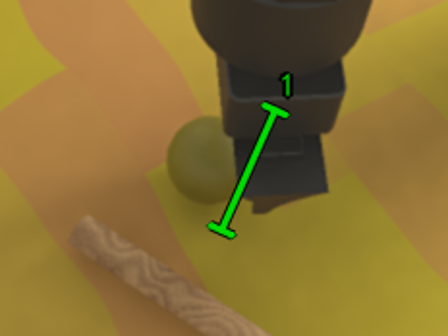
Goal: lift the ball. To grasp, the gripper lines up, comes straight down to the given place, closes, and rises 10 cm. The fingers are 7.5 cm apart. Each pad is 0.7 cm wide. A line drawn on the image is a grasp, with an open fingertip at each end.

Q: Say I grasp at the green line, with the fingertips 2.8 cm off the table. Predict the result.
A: A finger catches its edge, and pushes it aside.
